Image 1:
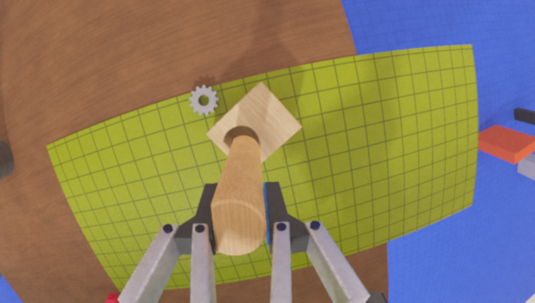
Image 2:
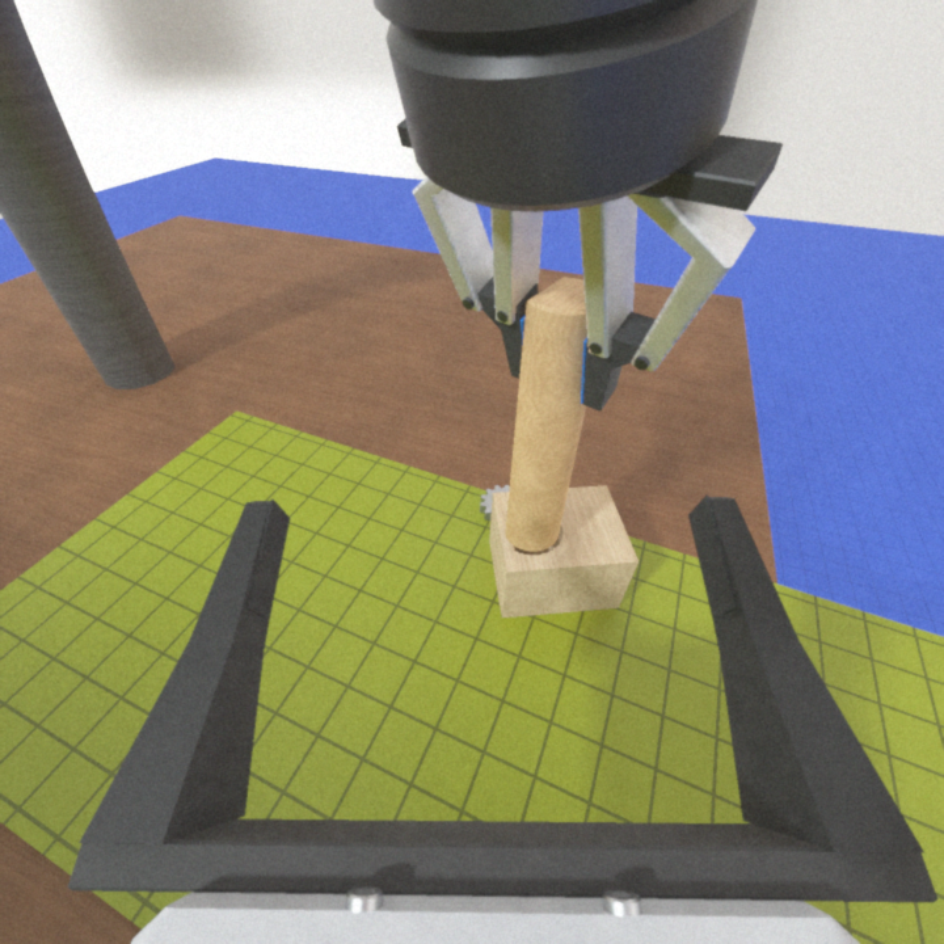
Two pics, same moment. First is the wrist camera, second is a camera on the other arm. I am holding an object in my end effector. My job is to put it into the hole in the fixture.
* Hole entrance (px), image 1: x=241, y=143
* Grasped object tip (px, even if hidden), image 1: x=243, y=151
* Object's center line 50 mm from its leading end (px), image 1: x=241, y=169
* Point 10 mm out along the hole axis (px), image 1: x=240, y=146
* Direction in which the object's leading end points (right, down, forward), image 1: [-0.05, -0.27, 0.96]
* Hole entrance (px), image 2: x=530, y=529
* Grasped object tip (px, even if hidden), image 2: x=530, y=530
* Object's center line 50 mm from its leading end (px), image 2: x=540, y=460
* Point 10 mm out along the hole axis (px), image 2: x=532, y=517
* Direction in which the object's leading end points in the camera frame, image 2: [-0.01, 0.72, 0.69]
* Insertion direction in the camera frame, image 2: [-0.01, 0.72, 0.70]
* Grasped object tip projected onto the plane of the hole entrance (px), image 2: x=529, y=537
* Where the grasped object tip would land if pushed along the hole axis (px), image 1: x=244, y=149
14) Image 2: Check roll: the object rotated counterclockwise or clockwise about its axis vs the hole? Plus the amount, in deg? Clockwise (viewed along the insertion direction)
Clockwise, 42 degrees
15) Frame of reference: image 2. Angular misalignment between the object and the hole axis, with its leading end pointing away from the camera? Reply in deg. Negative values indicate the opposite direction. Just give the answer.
-1
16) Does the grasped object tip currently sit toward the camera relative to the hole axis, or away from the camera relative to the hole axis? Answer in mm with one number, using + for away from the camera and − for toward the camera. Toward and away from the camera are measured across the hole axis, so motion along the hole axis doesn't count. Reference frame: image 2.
-6.0
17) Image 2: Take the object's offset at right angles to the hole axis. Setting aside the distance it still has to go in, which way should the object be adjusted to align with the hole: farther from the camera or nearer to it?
Farther
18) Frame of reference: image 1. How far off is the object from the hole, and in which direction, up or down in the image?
5.4 mm down
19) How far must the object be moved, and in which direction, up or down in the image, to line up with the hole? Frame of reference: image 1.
5.4 mm up
